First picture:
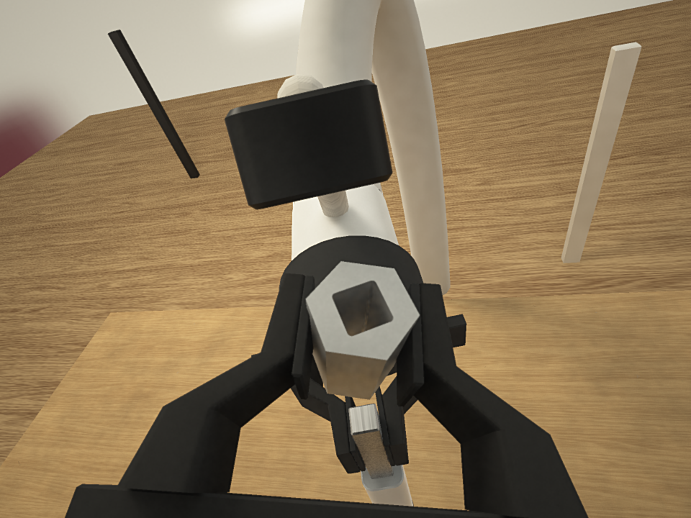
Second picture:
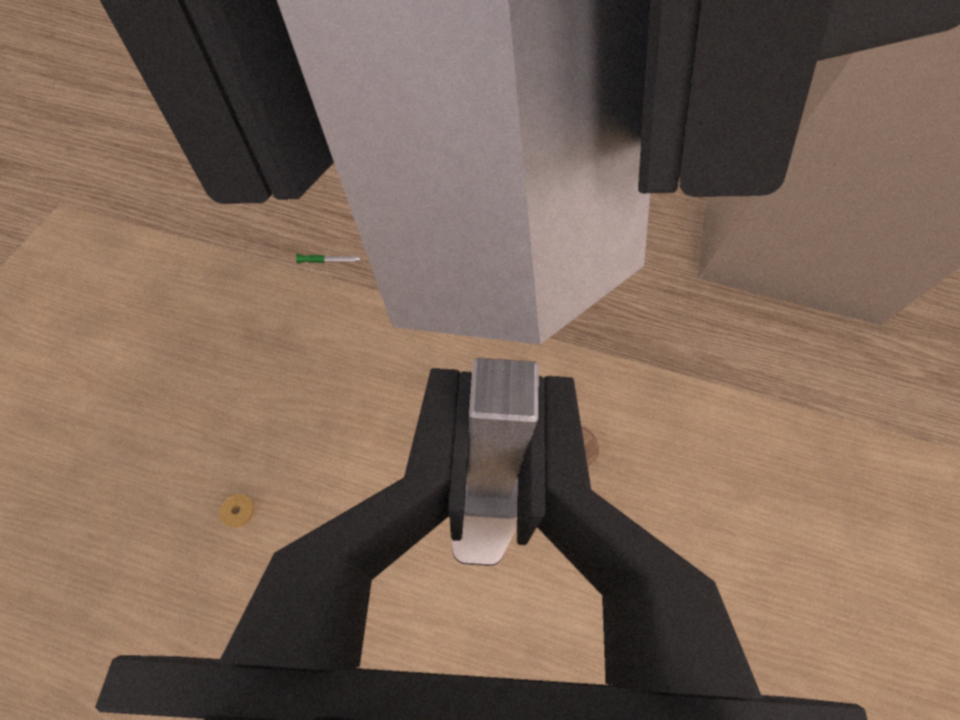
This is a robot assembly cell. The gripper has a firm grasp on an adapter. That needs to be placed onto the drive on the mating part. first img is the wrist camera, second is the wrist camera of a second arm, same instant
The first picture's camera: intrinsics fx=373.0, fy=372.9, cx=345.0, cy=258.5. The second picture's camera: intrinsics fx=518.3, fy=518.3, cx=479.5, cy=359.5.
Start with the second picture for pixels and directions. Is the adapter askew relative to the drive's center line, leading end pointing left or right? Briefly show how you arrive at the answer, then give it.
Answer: Leading end at x=502, y=259
10 mm back along its center line: x=486, y=143
If it were straight, that would be at x=513, y=166
The difference has a component of 30.9 px left
At about 14.13 px/mm, that's 30.9 / 14.13 = 2.2 mm
Its back end leans asin(2.2 / 10) = 13° that way, so its leading end points right
=> Right

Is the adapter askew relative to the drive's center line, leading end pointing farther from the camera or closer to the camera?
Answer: Closer

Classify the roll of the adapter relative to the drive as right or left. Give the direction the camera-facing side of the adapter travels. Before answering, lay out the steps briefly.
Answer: Across its leading end, its midline runs from x=388, y=287 to x=615, y=232
Matched to the drive, that would run from x=390, y=269 to x=623, y=249
So it's rolled about 16° right
=> Right

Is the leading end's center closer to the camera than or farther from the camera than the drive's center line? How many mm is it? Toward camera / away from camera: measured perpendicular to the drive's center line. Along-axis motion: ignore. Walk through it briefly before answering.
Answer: The second picture: leading end at x=502, y=259, drive at x=505, y=386
The first picture: leading end at x=353, y=360, drive at x=363, y=418
Let g be the gap along the axis, d the offset away from the second picture's camera, and s the offset to the right in the second picture
s ≈ -2.2 mm
In the second picture it looks 10.7 mm out along the axis: 0.43 g + 0.9 d + 0.03 s = 10.7
In the first picture it looks 15.1 mm out along the axis: 0.43 g - 0.86 d + 0.28 s = 15.1
Solving: g = 30.9 mm, d = -2.8 mm
=> 2.8 mm closer
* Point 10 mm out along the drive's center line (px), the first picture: x=358, y=404
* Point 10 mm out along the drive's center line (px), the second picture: x=511, y=352
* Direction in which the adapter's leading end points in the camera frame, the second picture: [0.15, 0.71, 0.69]
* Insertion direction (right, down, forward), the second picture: [-0.03, 0.47, 0.88]
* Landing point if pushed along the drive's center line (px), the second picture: x=487, y=403
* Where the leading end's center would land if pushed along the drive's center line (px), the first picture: x=369, y=409

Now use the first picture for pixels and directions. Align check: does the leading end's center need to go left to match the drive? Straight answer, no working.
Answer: Yes
